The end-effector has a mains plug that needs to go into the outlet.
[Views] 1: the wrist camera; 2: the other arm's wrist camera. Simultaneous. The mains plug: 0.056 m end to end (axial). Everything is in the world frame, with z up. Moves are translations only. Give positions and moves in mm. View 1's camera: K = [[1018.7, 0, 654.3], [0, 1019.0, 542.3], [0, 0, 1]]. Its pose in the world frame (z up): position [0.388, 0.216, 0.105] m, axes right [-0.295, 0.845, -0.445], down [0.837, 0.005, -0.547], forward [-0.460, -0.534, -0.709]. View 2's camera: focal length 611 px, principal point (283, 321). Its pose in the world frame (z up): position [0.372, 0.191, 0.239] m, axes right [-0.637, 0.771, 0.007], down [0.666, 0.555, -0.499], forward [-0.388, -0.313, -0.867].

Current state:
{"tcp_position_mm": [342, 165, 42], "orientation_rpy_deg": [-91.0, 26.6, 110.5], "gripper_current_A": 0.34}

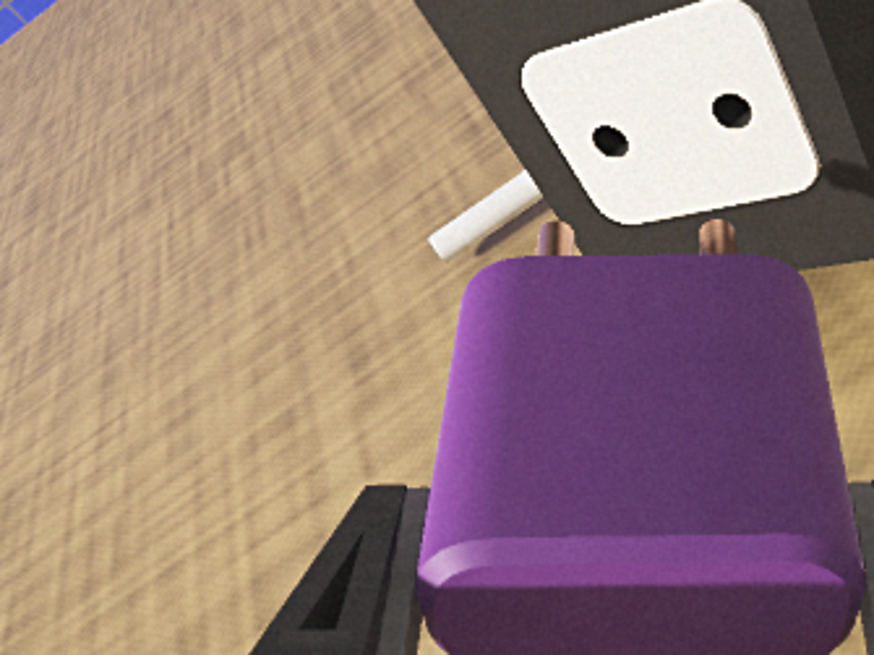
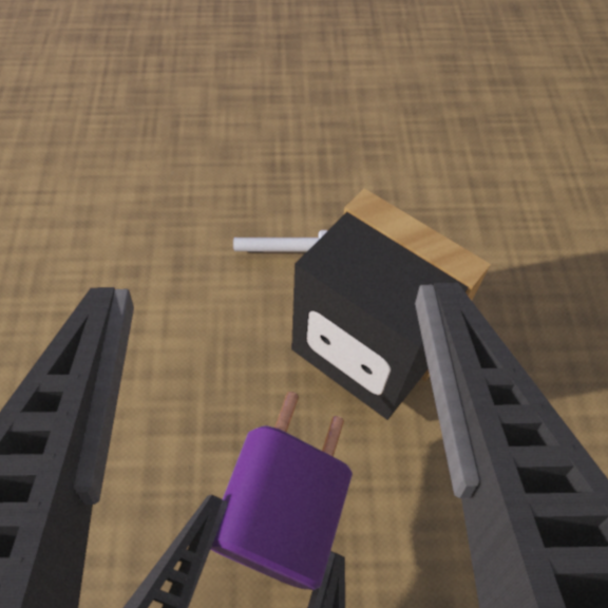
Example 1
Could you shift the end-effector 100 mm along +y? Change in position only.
[0, 100, 0]
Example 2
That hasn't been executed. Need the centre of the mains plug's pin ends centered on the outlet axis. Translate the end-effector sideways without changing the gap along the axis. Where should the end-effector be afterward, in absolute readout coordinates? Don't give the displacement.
[342, 160, 40]
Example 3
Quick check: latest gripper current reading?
0.34 A
